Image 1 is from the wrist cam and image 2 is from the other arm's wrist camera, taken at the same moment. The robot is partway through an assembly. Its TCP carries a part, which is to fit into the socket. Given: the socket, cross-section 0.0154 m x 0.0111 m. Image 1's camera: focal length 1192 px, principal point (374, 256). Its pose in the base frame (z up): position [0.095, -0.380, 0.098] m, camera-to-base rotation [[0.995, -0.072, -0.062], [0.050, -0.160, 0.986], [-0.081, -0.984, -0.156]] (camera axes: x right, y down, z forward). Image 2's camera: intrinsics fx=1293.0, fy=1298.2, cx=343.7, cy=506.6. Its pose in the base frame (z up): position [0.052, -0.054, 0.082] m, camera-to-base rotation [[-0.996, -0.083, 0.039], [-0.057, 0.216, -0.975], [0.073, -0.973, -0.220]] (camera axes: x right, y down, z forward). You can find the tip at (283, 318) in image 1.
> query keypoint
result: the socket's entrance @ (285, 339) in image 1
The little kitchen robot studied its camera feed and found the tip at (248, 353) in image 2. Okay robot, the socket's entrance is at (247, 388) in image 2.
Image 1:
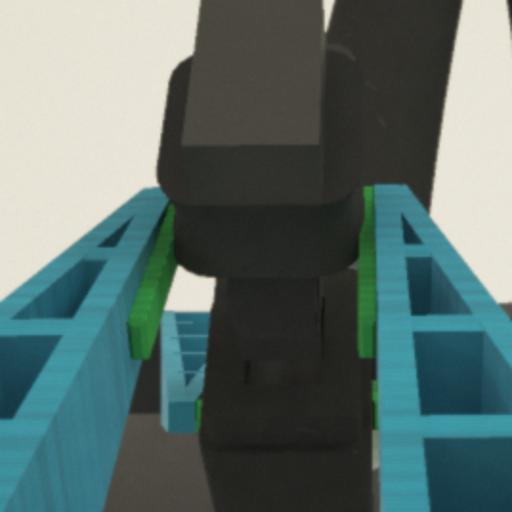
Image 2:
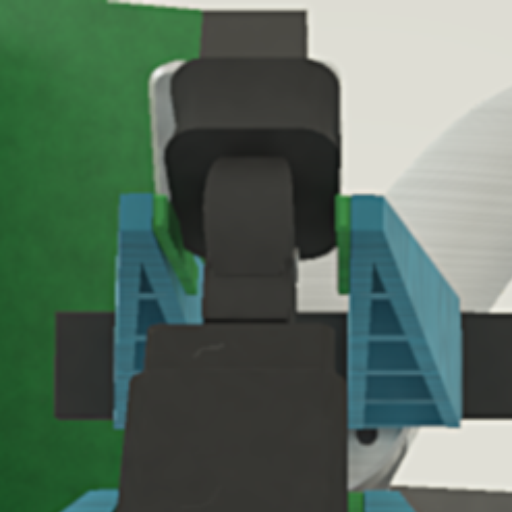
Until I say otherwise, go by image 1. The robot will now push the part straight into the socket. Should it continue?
Yes. It's lined up and straight, so guide it straight in.
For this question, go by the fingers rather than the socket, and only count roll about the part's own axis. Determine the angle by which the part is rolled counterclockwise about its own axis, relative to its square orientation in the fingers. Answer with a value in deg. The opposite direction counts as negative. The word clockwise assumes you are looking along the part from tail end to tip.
0
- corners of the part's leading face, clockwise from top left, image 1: (249, 278), (320, 277), (318, 359), (243, 360)
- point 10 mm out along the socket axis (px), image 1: (281, 297)
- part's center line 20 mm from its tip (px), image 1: (273, 225)
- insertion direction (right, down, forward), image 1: [0.00, 0.63, 0.77]
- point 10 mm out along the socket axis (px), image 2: (250, 322)
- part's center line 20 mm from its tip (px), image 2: (254, 230)
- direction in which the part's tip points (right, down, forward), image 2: [0.00, 0.88, -0.48]
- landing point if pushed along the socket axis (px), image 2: (247, 388)
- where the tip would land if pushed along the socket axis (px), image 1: (285, 339)
